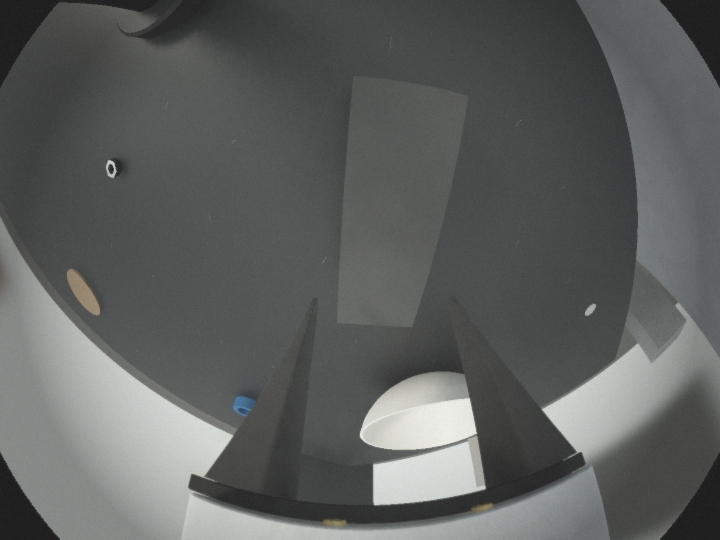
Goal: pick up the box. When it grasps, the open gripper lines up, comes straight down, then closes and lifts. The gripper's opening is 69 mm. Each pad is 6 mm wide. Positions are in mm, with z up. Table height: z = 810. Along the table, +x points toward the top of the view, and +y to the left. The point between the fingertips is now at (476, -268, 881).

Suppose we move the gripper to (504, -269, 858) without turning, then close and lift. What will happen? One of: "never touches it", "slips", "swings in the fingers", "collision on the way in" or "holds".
holds
